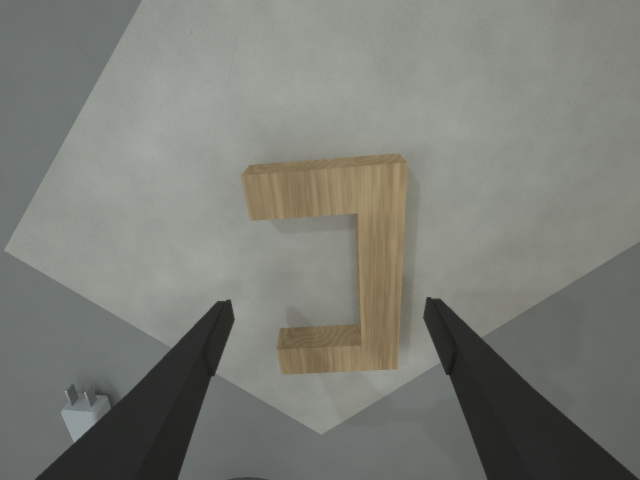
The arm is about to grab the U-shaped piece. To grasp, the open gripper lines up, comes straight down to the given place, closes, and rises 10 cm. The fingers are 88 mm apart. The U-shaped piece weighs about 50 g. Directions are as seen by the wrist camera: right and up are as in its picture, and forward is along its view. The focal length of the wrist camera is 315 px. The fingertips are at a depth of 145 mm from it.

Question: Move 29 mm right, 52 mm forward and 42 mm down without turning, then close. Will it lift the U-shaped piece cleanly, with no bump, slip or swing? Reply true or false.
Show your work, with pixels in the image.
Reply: Open fingertips: [302, 357] and [443, 356]
Their height above the table: 9 mm
Way in: a finger hits the U-shaped piece at [300, 361].
Answer: false

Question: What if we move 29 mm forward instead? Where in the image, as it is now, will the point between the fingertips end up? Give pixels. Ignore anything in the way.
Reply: [326, 296]

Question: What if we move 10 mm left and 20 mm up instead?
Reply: [307, 265]
